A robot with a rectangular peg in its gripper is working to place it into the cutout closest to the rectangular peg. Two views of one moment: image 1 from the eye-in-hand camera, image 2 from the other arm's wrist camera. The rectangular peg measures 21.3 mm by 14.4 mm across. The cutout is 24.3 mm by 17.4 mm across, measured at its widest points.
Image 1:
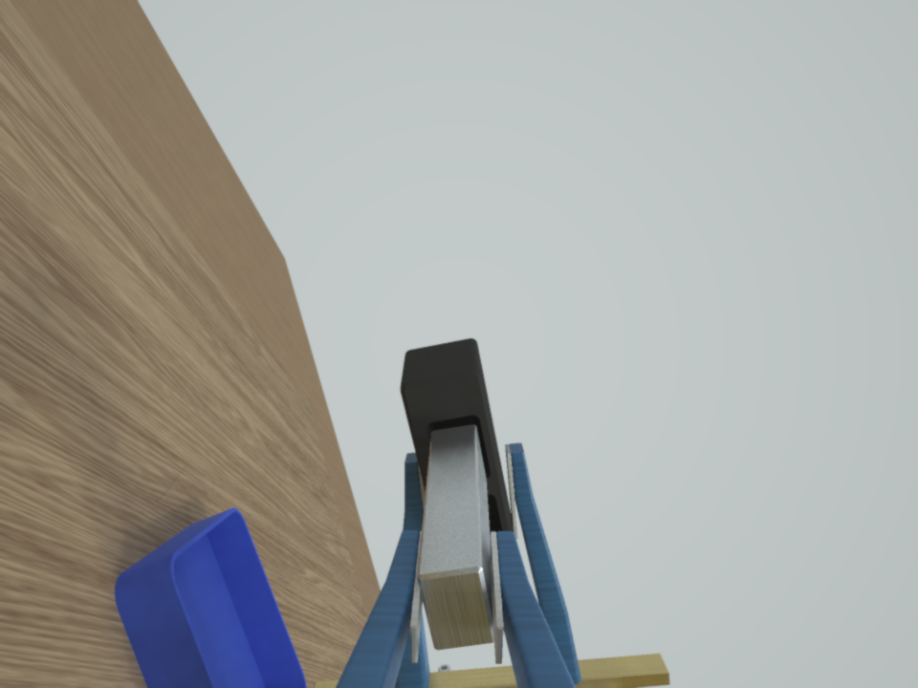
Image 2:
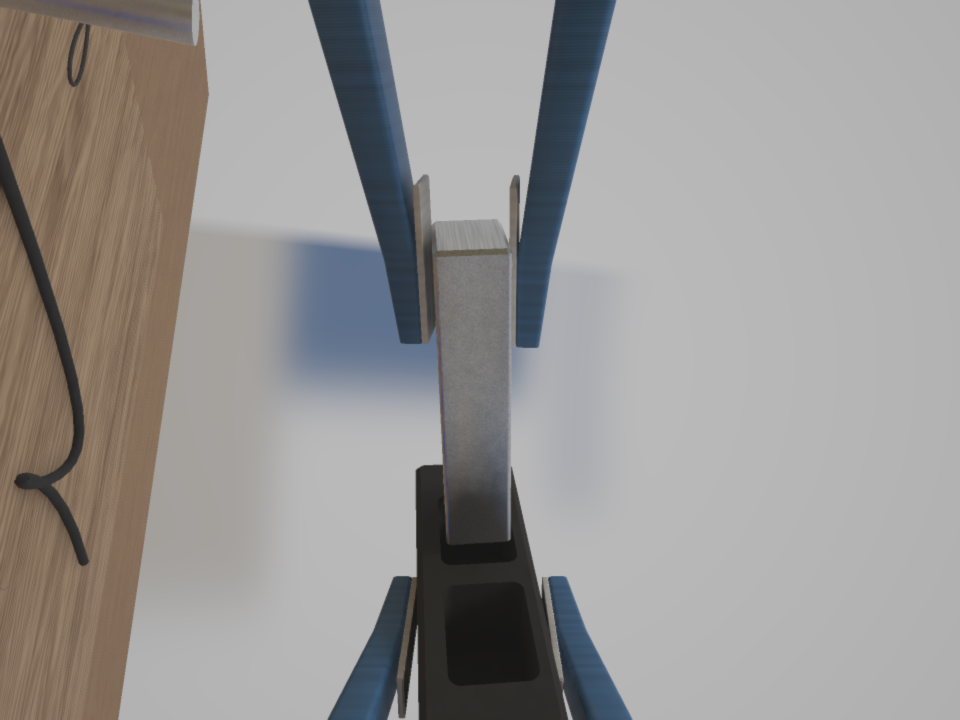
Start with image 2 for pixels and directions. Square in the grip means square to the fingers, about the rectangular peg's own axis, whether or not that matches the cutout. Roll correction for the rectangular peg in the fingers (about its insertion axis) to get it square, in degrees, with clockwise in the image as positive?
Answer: 11°

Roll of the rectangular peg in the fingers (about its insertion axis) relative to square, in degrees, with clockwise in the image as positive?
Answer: -11°

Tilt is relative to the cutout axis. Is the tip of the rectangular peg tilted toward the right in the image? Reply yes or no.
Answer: yes

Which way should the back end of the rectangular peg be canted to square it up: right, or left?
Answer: It should be canted right.
